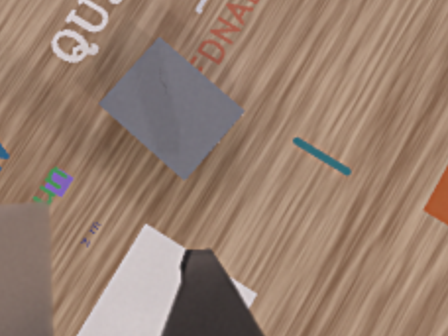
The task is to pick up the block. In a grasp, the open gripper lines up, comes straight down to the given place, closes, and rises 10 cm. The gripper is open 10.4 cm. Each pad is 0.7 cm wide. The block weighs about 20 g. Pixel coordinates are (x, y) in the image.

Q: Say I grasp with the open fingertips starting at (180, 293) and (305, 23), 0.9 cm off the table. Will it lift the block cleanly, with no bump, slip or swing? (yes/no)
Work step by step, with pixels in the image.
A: Way in: clear.
Between the pads: nothing. They close 0.3 cm to the side of it.
Answer: no
